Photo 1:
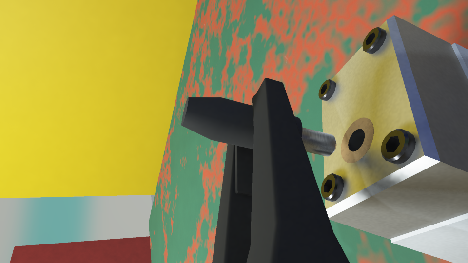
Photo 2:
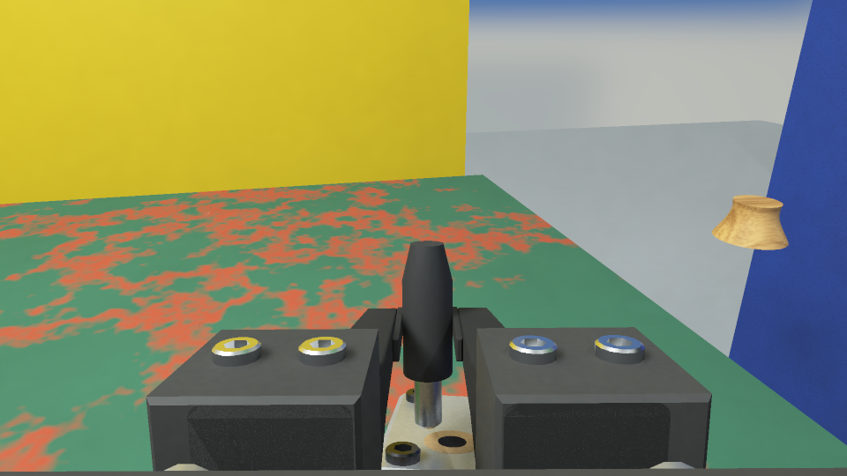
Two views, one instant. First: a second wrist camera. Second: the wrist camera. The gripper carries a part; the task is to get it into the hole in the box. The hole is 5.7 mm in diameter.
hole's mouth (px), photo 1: [356, 140]
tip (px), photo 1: [331, 146]
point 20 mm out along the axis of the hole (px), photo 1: [280, 110]
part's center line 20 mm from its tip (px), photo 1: [256, 128]
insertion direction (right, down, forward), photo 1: [0.92, 0.34, 0.20]
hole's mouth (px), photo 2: [452, 441]
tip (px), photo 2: [428, 424]
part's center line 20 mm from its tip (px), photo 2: [427, 328]
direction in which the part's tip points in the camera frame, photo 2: [0.01, 0.99, 0.16]
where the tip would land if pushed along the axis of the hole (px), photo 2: [427, 440]
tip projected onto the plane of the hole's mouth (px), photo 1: [343, 150]
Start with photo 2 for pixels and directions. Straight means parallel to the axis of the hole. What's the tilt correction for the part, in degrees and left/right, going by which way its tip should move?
1.7° left
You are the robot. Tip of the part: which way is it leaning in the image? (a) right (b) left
a
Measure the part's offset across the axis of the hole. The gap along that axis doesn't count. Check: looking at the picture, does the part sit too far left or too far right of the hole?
Too far left
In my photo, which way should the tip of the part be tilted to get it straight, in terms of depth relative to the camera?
Toward the camera
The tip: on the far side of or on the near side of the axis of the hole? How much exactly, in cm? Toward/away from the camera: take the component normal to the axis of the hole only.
0.01 cm to the far side
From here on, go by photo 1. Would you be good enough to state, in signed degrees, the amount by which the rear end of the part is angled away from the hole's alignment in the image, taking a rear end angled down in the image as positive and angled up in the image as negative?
+6.6°
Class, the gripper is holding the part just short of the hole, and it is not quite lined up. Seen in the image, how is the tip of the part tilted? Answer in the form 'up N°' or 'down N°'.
up 6.6°
